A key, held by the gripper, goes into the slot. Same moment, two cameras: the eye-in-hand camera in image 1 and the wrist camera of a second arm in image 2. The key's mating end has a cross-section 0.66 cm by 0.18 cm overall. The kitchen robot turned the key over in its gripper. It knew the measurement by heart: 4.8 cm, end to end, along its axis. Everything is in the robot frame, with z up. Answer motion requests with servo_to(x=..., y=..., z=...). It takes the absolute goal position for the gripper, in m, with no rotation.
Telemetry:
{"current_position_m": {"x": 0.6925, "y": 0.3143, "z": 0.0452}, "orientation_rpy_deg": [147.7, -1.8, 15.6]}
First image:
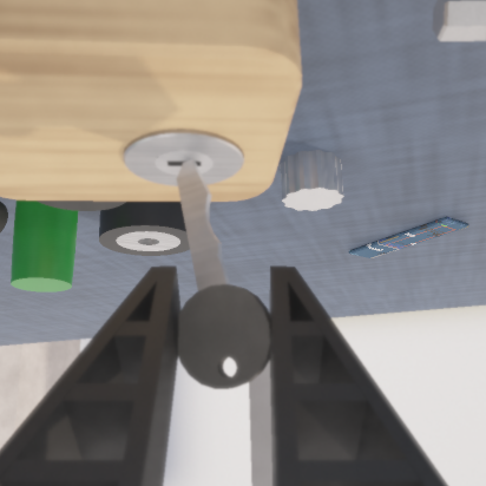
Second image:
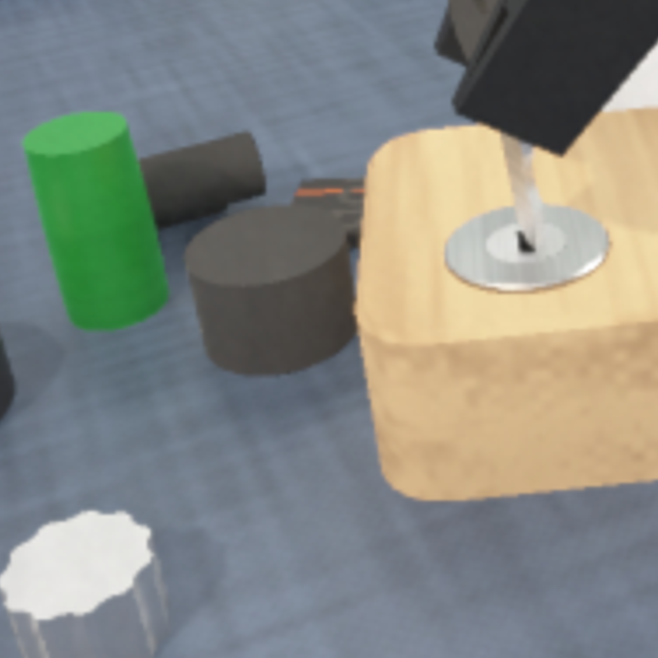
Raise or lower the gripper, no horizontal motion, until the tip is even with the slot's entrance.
servo_to(x=0.6925, y=0.3143, z=0.0448)
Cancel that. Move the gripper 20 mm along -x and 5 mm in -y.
servo_to(x=0.6725, y=0.3093, z=0.0452)
